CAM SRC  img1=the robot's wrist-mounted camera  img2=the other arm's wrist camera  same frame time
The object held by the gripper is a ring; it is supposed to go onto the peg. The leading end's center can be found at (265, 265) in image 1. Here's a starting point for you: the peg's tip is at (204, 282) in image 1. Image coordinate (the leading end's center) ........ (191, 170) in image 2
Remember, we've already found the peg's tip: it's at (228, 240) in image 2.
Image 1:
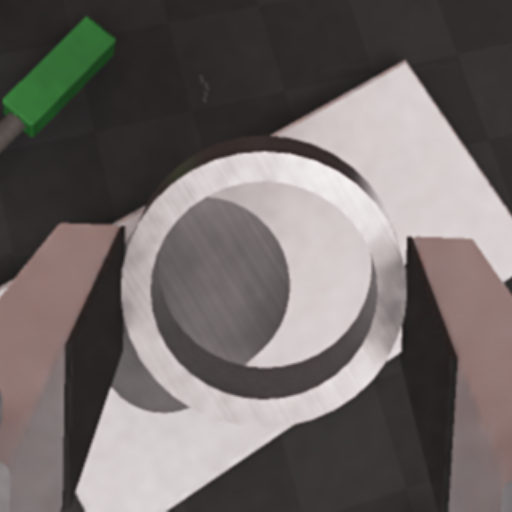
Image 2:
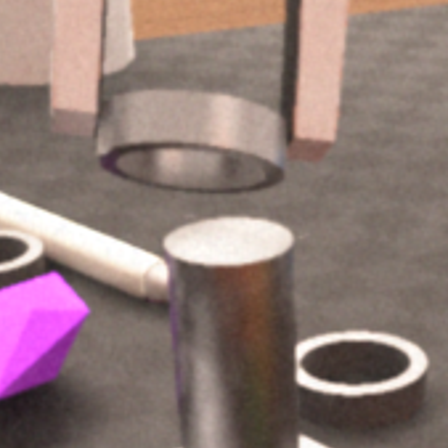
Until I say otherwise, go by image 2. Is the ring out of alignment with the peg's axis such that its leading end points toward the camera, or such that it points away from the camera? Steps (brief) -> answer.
If it were straight, the ring would be seen about 72° from end-on
It's seen about 104° from end-on
Its back end leans 104 - 72 = 32° away from the camera, so its leading end points toward the camera
Answer: toward

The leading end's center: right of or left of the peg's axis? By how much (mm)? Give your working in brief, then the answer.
Leading end at (191, 170), peg at (228, 240)
Gap along the axis ≈ 13.5 mm
Pushed straight on, it lands at (196, 241)
Its miss has a component of 32.3 px left
Scale that way ≈ 5.5 px/mm
Offset = 32.3 / 5.5 = 5.9 mm
Answer: left, 5.9 mm

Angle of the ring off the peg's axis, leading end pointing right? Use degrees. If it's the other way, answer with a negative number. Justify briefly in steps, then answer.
Leading end at (191, 170)
10 mm back along its center line: (194, 114)
If it were straight, that would be at (187, 114)
The difference has a component of 6.7 px right
At about 5.71 px/mm, that's 6.7 / 5.71 = 1.2 mm
Its back end leans asin(1.2 / 10) = 7° that way, so its leading end points left
Answer: -7
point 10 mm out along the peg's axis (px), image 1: (214, 266)
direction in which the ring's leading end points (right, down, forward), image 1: [-0.01, -0.13, 0.99]
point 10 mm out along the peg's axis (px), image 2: (225, 187)
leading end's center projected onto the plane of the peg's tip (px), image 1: (247, 287)

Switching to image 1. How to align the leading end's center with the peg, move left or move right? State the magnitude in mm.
left, 5.9 mm
